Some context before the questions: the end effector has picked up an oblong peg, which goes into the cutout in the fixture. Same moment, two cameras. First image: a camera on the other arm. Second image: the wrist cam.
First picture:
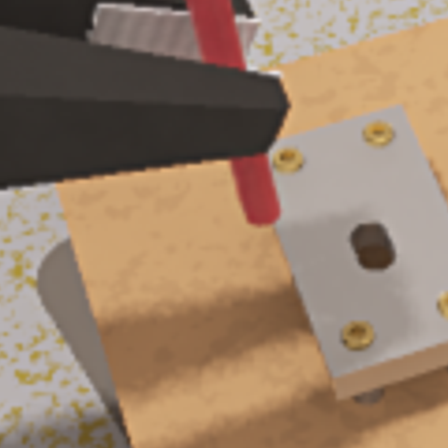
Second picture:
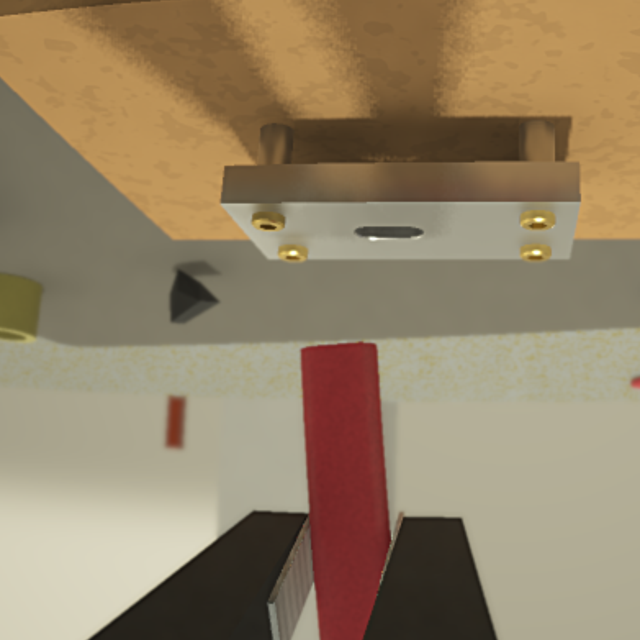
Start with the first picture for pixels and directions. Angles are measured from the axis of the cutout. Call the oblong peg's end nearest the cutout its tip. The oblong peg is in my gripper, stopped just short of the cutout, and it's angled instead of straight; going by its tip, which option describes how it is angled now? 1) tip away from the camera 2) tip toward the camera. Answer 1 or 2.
2
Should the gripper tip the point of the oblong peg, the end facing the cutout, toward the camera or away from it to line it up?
Away from it
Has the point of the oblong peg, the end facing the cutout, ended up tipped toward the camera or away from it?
Toward the camera
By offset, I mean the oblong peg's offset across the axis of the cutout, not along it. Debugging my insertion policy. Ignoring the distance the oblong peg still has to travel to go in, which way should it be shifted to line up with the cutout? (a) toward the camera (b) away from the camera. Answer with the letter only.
b
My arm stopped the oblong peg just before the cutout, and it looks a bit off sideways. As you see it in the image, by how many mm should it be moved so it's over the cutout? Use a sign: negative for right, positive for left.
-14.8 mm
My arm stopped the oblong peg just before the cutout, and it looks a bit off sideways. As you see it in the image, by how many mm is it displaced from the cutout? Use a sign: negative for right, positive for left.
+14.8 mm
